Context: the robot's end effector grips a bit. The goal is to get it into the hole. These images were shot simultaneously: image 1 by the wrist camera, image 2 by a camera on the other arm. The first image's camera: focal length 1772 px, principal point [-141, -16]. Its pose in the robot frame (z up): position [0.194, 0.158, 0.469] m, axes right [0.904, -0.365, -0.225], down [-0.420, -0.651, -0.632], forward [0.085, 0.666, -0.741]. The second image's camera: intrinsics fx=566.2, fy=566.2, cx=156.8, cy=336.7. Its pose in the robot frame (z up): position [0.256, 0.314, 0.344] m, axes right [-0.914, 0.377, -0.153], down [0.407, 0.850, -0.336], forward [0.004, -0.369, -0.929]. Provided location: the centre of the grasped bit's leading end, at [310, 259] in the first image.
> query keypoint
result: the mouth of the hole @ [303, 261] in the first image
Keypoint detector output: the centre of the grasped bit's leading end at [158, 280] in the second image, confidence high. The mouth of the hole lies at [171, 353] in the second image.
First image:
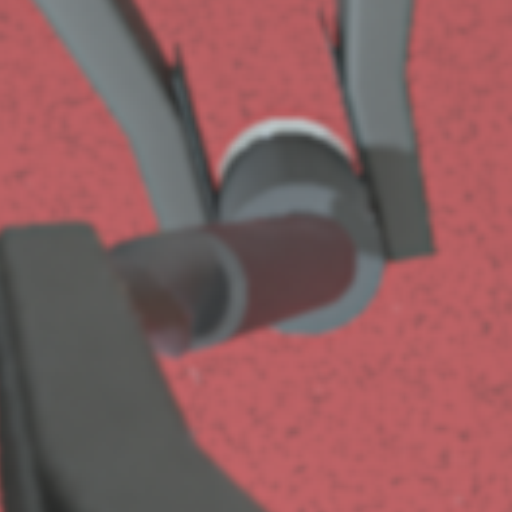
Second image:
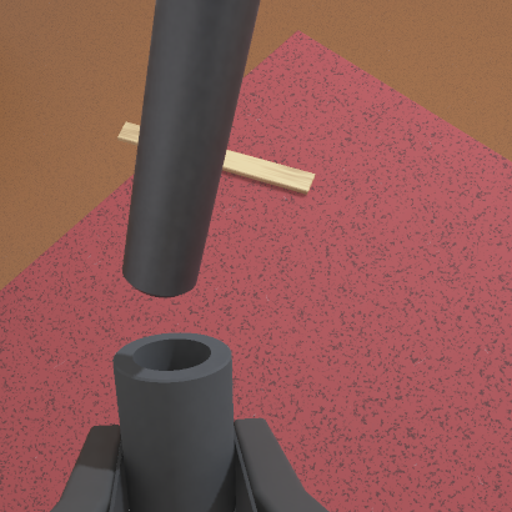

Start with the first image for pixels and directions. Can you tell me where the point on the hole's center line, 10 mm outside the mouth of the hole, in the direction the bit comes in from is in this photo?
[307, 283]
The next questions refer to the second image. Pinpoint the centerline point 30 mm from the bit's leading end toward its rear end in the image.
[190, 100]
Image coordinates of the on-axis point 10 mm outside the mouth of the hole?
[168, 304]
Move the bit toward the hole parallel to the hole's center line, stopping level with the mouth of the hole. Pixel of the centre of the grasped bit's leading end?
[165, 365]
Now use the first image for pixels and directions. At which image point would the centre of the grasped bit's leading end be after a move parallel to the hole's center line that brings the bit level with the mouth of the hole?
[303, 225]
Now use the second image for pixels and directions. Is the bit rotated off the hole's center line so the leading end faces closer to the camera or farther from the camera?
Farther
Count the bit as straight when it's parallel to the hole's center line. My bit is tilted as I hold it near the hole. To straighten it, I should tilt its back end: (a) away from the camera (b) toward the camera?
a
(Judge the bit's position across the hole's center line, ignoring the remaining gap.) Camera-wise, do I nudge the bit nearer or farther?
farther
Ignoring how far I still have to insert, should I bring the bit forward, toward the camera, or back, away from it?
I should bring it back.
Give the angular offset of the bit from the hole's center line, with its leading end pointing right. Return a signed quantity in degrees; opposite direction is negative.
-12
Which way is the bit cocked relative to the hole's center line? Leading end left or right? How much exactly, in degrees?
Left, 12°
